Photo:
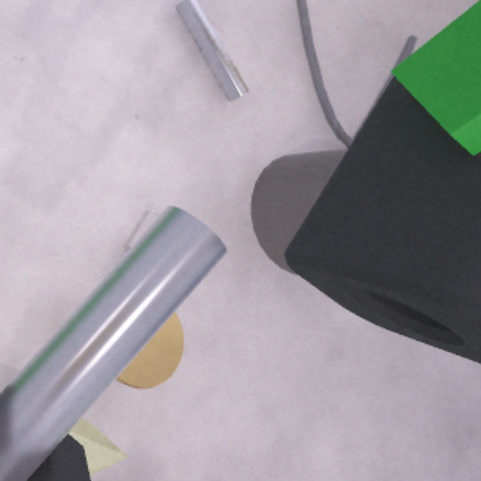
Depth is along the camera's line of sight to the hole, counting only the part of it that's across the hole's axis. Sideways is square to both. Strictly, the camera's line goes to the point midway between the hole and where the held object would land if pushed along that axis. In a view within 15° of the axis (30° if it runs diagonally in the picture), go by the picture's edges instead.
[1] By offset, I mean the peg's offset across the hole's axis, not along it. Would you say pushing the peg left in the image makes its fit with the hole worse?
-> Yes
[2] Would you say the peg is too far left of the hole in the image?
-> Yes
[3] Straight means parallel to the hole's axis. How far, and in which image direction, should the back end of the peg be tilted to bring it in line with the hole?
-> 8° to the right
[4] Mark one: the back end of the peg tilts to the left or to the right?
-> left
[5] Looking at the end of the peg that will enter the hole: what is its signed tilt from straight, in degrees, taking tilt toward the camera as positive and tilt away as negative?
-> -7°
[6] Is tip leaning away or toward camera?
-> away
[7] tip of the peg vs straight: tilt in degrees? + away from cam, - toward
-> +7°
